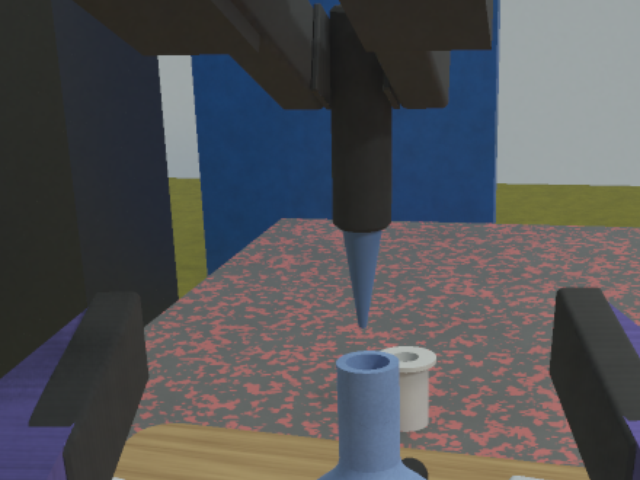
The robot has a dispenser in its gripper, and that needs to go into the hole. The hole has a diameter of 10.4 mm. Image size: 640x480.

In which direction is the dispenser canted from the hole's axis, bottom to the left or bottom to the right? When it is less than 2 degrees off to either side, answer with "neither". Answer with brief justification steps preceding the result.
Bottom at [362, 327]
50 mm back along its center line: [361, 108]
If it were straight, that would be at [357, 107]
The difference has a component of 3.8 px to the right
At about 4.66 px/mm, that's 3.8 / 4.66 = 0.8 mm
Its rear end leans asin(0.8 / 50) = 1° that way, so its bottom points to the left
Answer: neither
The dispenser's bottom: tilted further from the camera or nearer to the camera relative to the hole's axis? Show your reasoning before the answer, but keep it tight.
If it were straight, the dispenser would be seen about 71° from end-on
It's seen about 69° from end-on
Its rear end leans 71 - 69 = 2° nearer to the camera, so its bottom points further from the camera
Answer: further
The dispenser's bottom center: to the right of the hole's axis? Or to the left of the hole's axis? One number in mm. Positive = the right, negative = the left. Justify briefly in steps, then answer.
Bottom at [362, 327], hole at [367, 361]
Gap along the axis ≈ 8.5 mm
Pushed straight in, it lands at [363, 361]
Its miss has a component of 4.3 px to the left
Scale that way ≈ 4.27 px/mm
Offset = 4.3 / 4.27 = 1.0 mm
Answer: -1.0
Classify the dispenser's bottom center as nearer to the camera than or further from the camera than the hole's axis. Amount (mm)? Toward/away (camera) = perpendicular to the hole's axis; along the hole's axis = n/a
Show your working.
Bottom at [362, 327], hole at [367, 361]
Gap along the axis ≈ 8.5 mm
Pushed straight in, it lands at [363, 361]
Its miss has a component of 0.7 px further from the camera
Scale that way ≈ 1.54 px/mm
Offset = 0.7 / 1.54 = 0.5 mm
Answer: further, 0.5 mm
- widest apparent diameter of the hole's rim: 44 px
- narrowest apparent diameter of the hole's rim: 16 px
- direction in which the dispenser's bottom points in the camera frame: [0.01, 0.93, 0.36]
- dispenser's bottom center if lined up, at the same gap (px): [366, 327]
